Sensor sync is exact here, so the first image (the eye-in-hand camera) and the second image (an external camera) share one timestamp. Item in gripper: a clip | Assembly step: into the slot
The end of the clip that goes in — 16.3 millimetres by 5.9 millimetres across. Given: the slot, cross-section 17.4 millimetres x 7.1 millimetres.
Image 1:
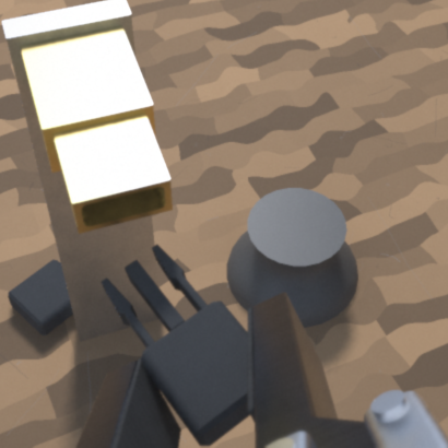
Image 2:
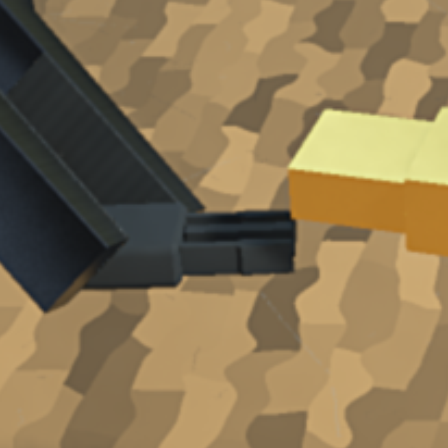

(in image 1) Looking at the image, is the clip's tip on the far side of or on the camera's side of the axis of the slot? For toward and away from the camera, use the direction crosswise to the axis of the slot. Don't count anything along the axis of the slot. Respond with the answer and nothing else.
Far side
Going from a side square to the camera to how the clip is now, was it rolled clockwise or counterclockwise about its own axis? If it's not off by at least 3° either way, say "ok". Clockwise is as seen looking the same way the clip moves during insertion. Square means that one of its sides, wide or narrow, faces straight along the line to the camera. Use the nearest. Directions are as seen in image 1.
Clockwise
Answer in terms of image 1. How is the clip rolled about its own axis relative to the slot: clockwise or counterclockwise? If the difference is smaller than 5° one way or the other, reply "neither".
Counterclockwise
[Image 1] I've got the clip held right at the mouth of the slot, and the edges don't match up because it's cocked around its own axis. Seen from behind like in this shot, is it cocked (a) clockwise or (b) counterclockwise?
b
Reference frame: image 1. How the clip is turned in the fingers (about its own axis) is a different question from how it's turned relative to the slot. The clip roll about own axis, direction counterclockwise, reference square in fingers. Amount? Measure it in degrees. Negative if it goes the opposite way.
-14
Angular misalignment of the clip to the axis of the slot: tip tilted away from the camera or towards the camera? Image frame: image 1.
Towards
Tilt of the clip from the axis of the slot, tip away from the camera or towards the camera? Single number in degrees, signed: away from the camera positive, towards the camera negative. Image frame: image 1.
-2
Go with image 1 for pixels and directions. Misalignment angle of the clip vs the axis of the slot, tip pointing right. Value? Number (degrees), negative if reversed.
-17
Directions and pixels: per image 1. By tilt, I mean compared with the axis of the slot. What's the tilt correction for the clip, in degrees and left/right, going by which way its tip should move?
17° right
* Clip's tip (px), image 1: [132, 269]
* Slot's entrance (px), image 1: [124, 206]
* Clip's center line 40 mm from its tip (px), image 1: [240, 407]
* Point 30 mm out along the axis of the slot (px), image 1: [163, 325]
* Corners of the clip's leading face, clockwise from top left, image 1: [100, 281], [157, 243], [162, 257], [107, 294]
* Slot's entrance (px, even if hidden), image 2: [308, 162]
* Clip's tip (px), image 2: [294, 240]
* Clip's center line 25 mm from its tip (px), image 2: [154, 245]
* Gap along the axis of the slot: 0.37 cm
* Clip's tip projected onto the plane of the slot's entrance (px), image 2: [314, 243]
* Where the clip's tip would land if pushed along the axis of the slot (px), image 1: [128, 256]
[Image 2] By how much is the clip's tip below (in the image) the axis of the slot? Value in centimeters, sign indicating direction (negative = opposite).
1.37
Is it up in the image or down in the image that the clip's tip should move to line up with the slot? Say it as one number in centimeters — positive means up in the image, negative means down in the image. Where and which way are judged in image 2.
1.37
